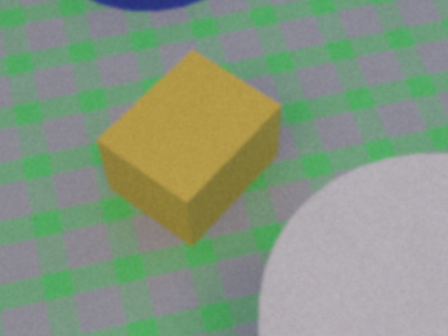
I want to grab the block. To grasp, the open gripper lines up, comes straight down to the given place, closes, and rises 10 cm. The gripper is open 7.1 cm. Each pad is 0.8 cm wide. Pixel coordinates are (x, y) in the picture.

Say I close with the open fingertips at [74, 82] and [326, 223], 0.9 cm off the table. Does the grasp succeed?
Yes.
